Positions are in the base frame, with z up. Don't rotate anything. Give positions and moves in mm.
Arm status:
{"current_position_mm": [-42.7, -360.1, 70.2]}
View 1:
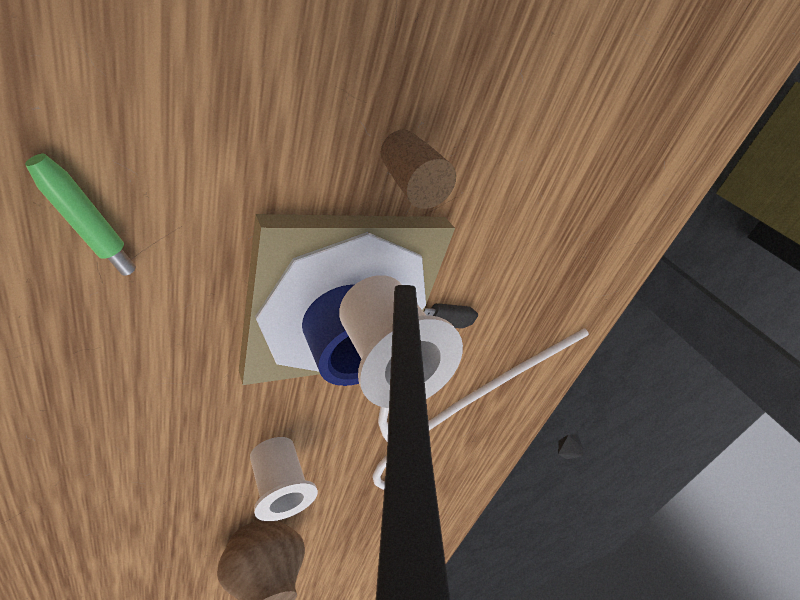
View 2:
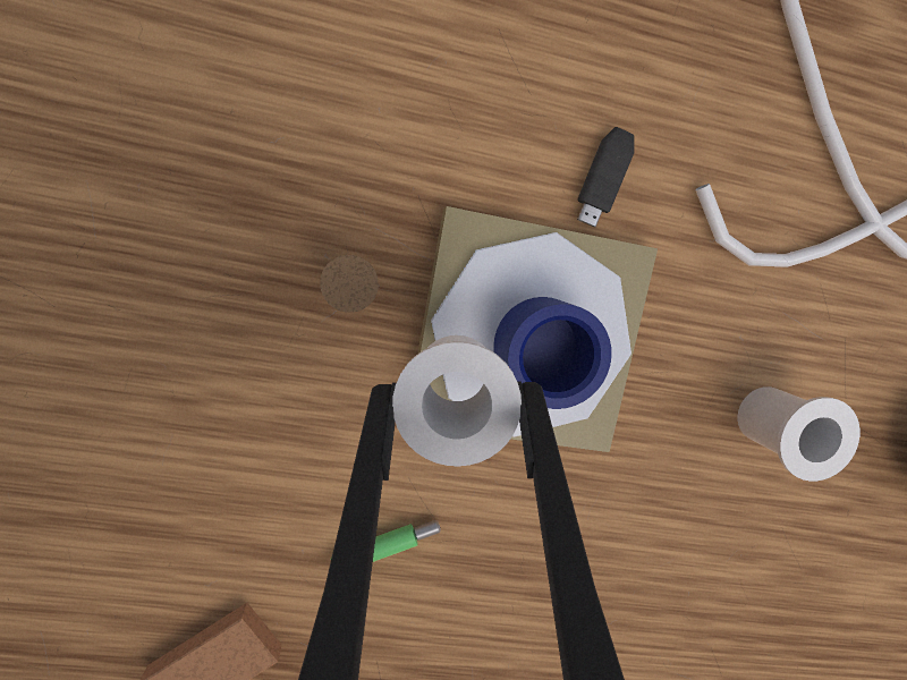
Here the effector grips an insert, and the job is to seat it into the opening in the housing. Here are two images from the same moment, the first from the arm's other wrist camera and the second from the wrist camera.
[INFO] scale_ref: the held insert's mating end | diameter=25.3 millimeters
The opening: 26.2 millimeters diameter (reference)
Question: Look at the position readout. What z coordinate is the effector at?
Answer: 70.2
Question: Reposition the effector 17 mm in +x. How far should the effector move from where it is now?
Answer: [17.0, 0.0, 0.0]
